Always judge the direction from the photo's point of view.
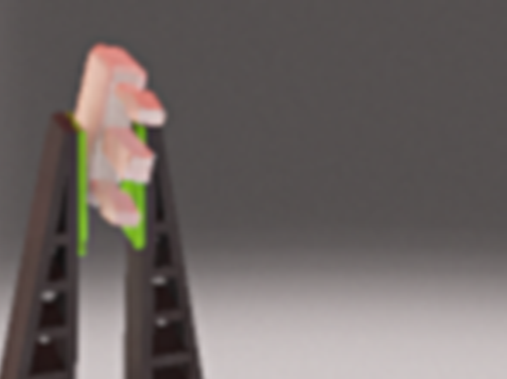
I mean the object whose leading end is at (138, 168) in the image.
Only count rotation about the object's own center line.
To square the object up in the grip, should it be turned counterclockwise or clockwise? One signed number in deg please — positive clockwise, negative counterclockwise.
-12.7

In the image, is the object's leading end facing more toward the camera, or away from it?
toward
